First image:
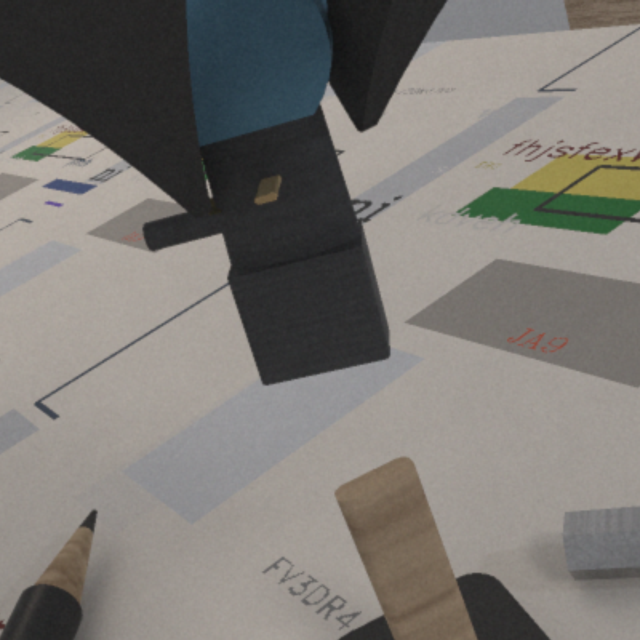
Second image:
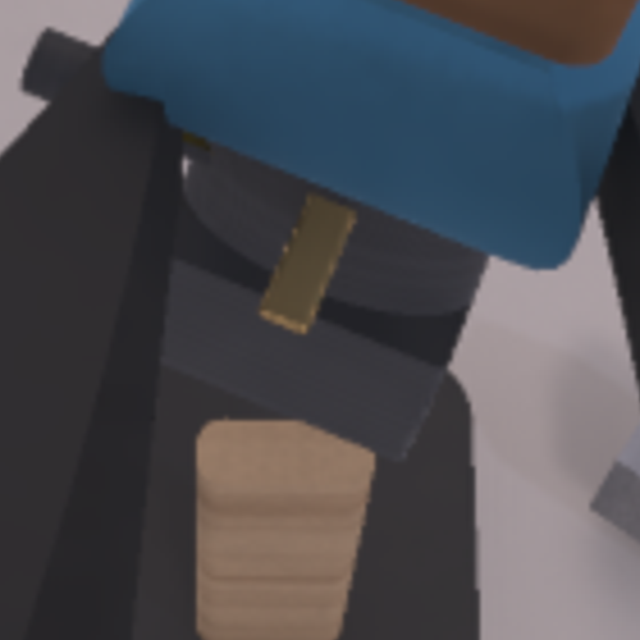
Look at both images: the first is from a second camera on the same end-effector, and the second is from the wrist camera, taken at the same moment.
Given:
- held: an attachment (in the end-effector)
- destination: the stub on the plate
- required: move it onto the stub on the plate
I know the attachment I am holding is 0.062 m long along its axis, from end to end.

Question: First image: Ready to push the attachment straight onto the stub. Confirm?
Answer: No. Tilt the attachment's upper end 4° left, pivoting on its leading end. Turn it 21° counterclockwise, as seen from its upper end. Then push it straight on.
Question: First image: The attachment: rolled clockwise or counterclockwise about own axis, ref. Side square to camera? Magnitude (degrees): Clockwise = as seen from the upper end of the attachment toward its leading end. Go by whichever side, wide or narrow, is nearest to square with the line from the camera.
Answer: Clockwise, 9°
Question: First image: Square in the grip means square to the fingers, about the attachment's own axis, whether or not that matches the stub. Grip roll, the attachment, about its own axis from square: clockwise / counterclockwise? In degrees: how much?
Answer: Clockwise, 21°
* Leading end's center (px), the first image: [326, 357]
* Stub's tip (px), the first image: [374, 479]
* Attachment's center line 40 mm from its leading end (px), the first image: [244, 77]
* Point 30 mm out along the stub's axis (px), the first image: [309, 311]
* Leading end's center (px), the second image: [296, 340]
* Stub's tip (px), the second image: [285, 452]
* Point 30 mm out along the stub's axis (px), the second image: [301, 296]
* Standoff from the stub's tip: 22.4 mm
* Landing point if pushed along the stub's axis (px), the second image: [285, 451]
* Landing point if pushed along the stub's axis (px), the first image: [374, 478]
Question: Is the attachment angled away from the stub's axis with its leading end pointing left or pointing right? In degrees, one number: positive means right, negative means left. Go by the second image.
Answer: -4
